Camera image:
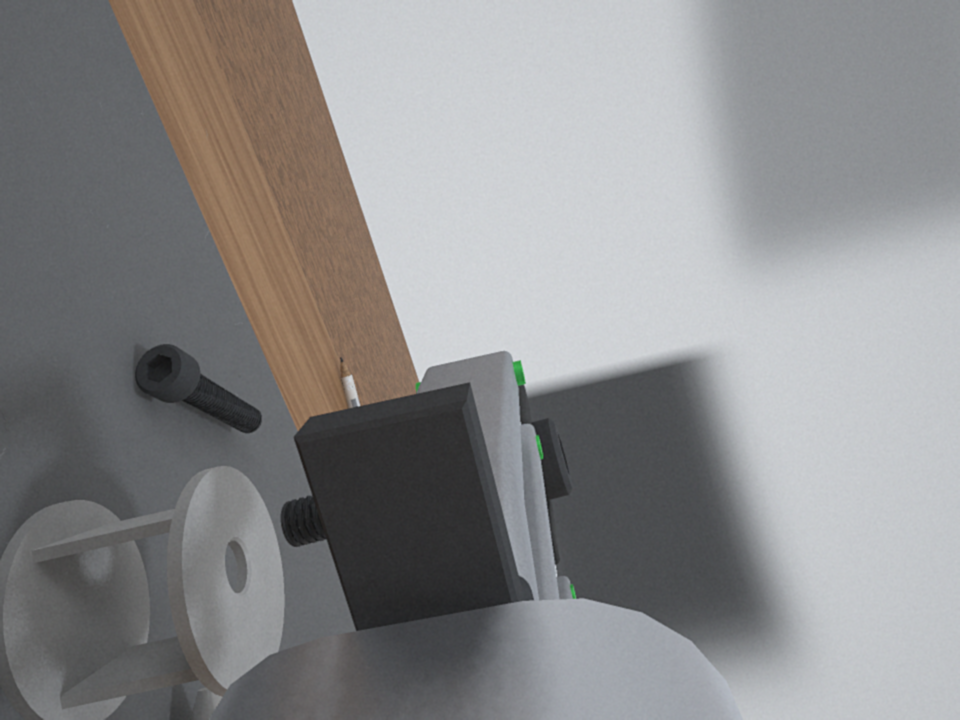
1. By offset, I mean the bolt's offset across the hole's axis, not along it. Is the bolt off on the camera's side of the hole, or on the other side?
the camera's side
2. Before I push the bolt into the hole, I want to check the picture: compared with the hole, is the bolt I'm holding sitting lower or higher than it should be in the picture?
higher
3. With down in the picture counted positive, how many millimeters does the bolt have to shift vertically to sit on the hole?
7.3 mm
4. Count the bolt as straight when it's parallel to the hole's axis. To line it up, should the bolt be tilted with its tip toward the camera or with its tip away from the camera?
Tilt it 6° with its tip toward the camera.
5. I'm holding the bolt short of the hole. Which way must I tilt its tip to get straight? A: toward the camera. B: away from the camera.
A
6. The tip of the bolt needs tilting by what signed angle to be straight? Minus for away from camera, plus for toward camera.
+6°
